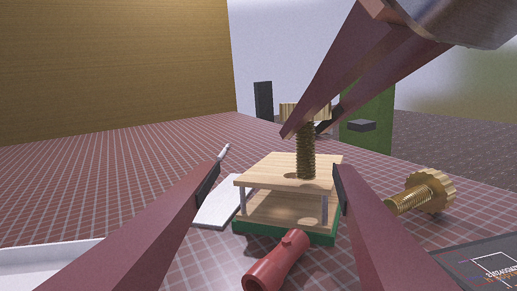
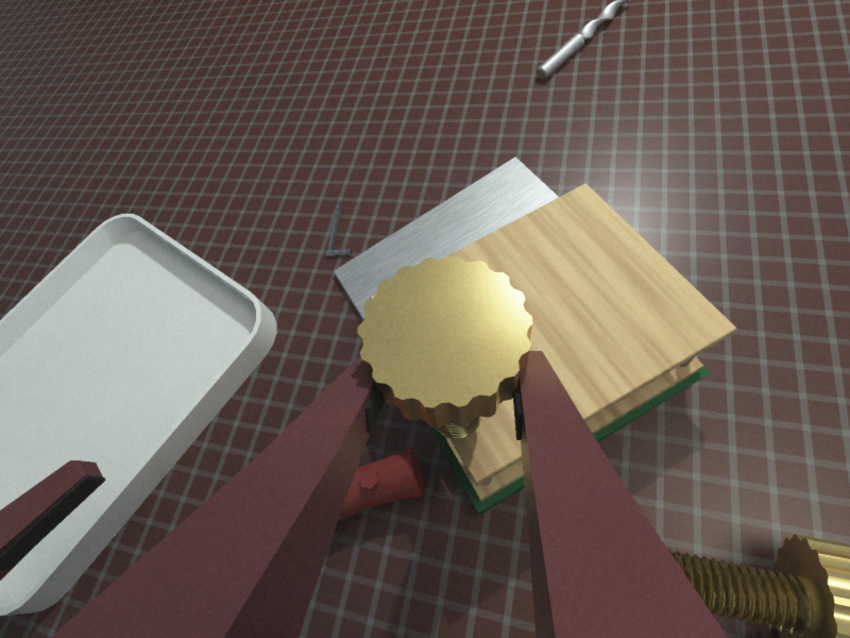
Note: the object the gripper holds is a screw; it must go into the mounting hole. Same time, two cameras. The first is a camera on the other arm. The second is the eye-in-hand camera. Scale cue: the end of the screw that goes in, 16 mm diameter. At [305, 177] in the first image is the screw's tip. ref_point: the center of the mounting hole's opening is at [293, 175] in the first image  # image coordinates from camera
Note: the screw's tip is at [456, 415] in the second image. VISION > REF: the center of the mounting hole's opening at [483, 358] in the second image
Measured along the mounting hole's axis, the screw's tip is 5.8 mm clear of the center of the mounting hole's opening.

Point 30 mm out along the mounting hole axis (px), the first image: [292, 141]
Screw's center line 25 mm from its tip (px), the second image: [452, 384]
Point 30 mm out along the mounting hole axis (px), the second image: [480, 317]
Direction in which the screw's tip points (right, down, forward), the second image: [0.11, 0.52, 0.85]
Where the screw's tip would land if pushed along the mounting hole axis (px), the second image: [458, 421]
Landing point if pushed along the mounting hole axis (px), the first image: [305, 184]
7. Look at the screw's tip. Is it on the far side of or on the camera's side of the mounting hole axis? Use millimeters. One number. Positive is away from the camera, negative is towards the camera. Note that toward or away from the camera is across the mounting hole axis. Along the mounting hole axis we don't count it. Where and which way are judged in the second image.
-20.9
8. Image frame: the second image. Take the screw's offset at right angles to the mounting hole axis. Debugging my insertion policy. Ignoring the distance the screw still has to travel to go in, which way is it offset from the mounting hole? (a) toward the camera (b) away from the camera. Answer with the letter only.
a
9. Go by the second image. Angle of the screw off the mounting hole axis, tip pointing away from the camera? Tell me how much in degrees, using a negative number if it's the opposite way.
-2.0
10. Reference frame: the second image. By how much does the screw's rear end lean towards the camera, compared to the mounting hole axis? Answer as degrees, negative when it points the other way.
-2.0
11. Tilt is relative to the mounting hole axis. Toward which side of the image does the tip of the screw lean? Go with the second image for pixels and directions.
Left
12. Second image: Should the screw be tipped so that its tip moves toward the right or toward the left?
Its tip should move toward the right.
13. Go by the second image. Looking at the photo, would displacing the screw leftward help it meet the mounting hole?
No
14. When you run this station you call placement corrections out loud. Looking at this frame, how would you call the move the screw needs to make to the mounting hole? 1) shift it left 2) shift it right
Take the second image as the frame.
2
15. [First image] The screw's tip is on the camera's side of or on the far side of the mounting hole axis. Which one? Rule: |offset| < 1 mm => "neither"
Camera's side
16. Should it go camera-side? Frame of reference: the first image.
No.
